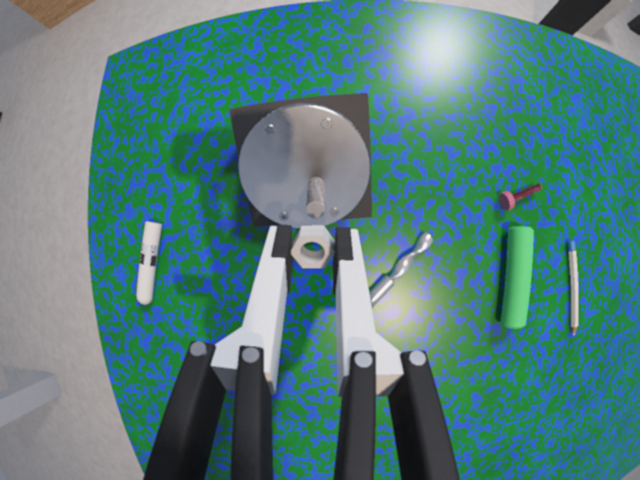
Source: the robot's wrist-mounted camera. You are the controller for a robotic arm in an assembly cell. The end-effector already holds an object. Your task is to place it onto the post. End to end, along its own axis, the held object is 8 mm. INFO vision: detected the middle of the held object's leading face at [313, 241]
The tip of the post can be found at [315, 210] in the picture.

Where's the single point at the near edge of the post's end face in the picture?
[315, 202]

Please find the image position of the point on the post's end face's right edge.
[324, 210]

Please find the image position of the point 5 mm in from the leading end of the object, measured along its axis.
[313, 247]

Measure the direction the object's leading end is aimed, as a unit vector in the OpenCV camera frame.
[0.06, -0.52, 0.85]

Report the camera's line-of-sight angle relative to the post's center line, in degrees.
27 degrees

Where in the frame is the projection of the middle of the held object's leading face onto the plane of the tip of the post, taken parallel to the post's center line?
[314, 213]

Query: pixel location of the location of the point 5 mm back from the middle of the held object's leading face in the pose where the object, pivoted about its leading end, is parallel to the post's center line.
[313, 248]

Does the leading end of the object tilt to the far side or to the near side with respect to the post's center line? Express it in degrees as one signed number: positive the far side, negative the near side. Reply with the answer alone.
2

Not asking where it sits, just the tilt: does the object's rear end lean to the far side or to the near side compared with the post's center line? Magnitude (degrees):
near side, 2 degrees

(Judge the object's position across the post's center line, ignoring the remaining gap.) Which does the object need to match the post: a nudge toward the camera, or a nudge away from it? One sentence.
It needs a nudge toward the camera.

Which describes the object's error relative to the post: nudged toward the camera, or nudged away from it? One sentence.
It's nudged away from the camera.
